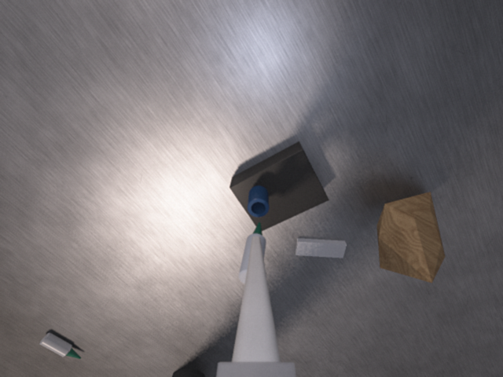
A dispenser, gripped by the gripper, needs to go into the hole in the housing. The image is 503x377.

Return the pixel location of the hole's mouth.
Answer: [258, 208]

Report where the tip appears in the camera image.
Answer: [259, 223]

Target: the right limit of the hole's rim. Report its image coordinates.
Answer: [265, 208]

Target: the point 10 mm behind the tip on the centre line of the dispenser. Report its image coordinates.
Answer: [258, 231]

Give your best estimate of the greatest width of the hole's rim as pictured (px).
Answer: 14

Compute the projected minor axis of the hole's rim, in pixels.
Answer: 12

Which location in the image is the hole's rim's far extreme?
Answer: [258, 214]

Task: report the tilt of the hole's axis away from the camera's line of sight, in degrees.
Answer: 31

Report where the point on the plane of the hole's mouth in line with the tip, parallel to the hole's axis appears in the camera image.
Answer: [259, 222]

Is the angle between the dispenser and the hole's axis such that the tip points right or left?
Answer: right

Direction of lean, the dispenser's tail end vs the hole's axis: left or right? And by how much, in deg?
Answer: 6 deg left

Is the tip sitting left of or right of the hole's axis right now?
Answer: right

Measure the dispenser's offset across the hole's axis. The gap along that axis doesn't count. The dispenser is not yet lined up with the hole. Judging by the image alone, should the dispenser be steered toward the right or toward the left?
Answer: Toward the left

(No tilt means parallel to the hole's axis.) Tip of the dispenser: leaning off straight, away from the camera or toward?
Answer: Toward

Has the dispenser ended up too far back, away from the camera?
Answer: Yes

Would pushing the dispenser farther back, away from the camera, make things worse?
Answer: Yes
